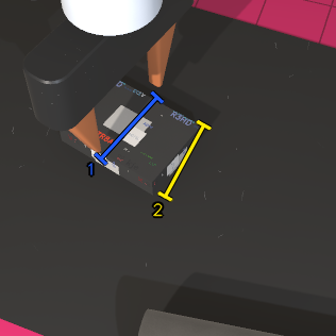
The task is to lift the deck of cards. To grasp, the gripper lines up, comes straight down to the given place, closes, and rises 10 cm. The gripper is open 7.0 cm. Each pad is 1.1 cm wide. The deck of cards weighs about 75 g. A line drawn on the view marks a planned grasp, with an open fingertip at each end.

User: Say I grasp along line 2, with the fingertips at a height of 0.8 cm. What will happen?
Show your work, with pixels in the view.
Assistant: Open fingertips: (165, 196) and (203, 125)
Way in: clear.
The fingers overlap it by 1.0 cm from their tips.
They meet a corner or a slope.
That's too steep for friction to hold.
Answer: It slips out as the fingers close.
